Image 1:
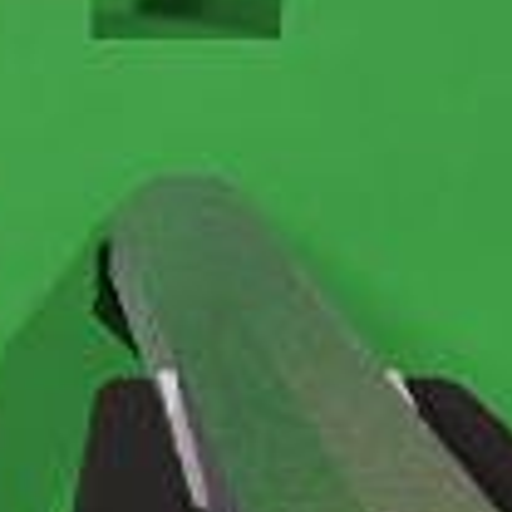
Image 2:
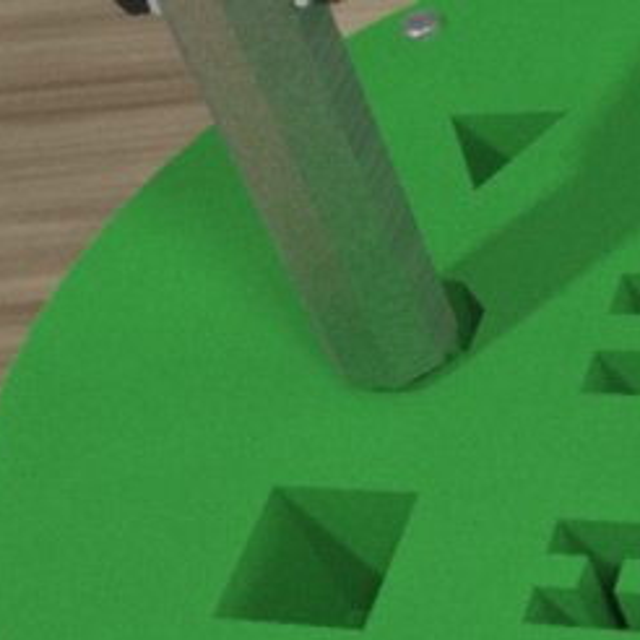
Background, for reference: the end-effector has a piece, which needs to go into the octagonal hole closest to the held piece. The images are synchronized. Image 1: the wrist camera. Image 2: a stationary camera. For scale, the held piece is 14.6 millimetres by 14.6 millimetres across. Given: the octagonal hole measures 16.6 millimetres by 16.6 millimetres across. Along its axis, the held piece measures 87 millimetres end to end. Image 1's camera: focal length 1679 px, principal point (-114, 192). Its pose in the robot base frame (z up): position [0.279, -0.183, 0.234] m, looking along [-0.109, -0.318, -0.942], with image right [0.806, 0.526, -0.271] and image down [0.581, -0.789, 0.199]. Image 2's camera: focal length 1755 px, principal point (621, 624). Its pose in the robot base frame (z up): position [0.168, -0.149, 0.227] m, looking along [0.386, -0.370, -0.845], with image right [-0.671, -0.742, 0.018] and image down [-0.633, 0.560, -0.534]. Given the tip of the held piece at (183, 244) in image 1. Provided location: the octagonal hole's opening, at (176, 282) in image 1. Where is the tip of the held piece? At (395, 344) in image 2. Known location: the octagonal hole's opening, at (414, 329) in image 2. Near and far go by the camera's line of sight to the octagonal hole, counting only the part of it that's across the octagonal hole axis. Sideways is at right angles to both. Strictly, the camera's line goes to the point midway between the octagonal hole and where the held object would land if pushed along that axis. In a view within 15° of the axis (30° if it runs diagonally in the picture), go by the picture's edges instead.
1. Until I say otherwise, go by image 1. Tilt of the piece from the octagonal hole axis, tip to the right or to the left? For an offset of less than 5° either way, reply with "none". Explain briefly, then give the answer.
Tip at (183, 244)
50 mm back along its center line: (283, 416)
If it were straight, that would be at (305, 411)
The difference has a component of 21.6 px to the left
At about 14.04 px/mm, that's 21.6 / 14.04 = 1.5 mm
Its back end leans asin(1.5 / 50) = 2° that way, so its tip points to the right
So: none
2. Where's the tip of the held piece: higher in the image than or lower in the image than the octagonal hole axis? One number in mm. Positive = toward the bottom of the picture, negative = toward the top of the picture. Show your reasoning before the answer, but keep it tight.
Tip at (183, 244), octagonal hole at (176, 282)
Gap along the axis ≈ 2.0 mm
Pushed straight in, it lands at (180, 239)
Its miss has a component of 42.2 px toward the top of the picture
Scale that way ≈ 9.54 px/mm
Offset = 42.2 / 9.54 = 4.4 mm
So: -4.4
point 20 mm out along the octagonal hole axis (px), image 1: (213, 339)
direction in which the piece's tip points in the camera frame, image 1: [0.03, -0.22, 0.98]
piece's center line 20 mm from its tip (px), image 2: (337, 215)
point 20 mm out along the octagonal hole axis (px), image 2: (354, 202)
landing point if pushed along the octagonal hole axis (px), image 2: (401, 356)
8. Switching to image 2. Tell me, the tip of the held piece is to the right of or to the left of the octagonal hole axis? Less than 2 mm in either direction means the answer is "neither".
left
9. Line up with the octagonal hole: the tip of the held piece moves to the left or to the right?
right
